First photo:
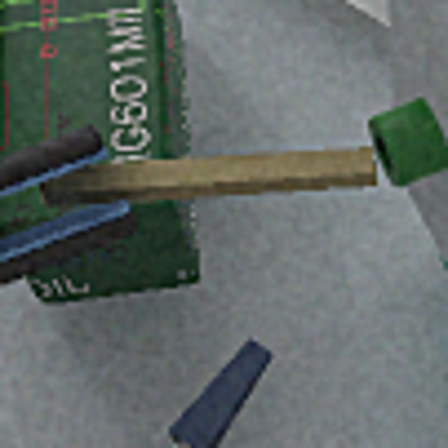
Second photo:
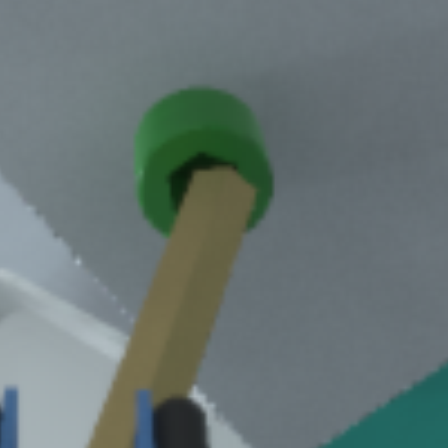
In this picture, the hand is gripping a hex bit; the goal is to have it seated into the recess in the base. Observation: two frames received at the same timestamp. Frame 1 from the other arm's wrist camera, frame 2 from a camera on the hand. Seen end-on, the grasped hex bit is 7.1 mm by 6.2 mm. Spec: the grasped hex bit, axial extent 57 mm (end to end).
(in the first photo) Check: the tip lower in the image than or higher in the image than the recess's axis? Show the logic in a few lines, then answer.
Tip at x=375, y=166, recess at x=383, y=153
Gap along the axis ≈ 2.2 mm
Pushed straight in, it lands at x=387, y=161
Its miss has a component of 9.4 px down in the image
Scale that way ≈ 5.75 px/mm
Offset = 9.4 / 5.75 = 1.6 mm
Answer: Lower

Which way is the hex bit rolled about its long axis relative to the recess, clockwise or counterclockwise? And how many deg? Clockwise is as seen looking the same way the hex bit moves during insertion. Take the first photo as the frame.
Clockwise, 21°

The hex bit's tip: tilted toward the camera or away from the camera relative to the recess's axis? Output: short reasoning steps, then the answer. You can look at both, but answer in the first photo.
If it were straight, the hex bit would be seen about 79° from end-on
It's seen about 89° from end-on
Its back end leans 89 - 79 = 10° away from the camera, so its tip points toward the camera
Answer: Toward

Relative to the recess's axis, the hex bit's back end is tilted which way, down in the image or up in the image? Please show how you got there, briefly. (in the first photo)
Tip at x=375, y=166
50 mm back along its center line: x=84, y=184
If it were straight, that would be at x=99, y=275
The difference has a component of 92.0 px up in the image
At about 5.97 px/mm, that's 92.0 / 5.97 = 15.4 mm
Its back end leans asin(15.4 / 50) = 18° that way, so its tip points down in the image
Answer: Up
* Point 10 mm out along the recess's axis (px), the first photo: x=330, y=174
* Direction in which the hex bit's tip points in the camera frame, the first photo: [1.00, -0.07, 0.06]
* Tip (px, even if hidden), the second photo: x=223, y=192
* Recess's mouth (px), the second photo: x=205, y=187
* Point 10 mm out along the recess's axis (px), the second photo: x=212, y=235
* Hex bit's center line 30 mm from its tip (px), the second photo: x=143, y=413
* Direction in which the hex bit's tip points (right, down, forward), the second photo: [0.28, -0.50, 0.82]
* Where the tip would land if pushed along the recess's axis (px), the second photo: x=221, y=182
